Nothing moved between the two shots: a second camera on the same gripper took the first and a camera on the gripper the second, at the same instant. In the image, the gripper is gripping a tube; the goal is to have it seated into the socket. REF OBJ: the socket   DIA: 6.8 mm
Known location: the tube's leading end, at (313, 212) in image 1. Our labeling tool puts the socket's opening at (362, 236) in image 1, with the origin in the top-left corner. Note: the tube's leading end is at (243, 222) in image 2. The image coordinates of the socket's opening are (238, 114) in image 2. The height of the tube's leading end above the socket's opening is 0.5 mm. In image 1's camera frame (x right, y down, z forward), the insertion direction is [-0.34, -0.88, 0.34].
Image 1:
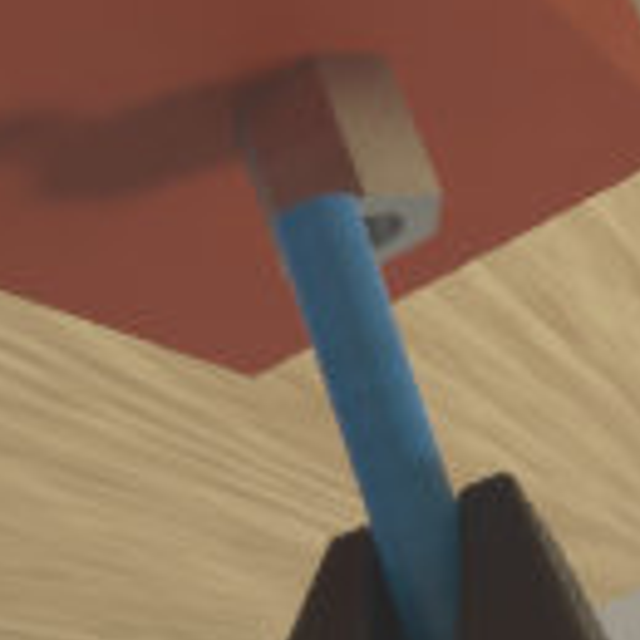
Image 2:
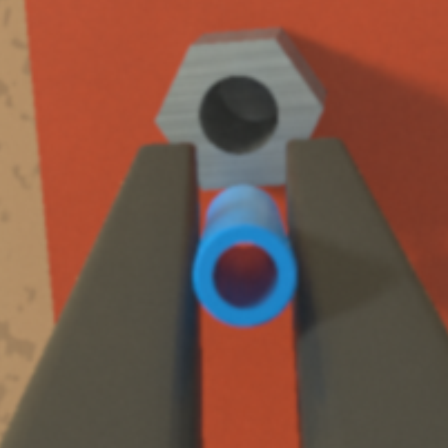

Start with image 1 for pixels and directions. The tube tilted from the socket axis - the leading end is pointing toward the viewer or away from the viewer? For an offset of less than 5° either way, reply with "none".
toward

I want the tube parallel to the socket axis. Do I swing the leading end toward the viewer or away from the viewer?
away

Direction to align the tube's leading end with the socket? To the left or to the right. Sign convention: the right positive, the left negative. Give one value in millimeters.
2.7

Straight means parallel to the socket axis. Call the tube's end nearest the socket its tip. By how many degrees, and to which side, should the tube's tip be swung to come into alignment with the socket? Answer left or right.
2.2 degrees, left

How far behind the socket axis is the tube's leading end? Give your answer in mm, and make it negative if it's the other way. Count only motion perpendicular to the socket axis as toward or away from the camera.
-8.6
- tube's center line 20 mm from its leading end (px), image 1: (400, 474)
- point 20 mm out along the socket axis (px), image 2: (220, 147)
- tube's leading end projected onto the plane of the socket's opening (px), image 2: (244, 221)
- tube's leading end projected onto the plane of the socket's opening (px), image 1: (311, 205)
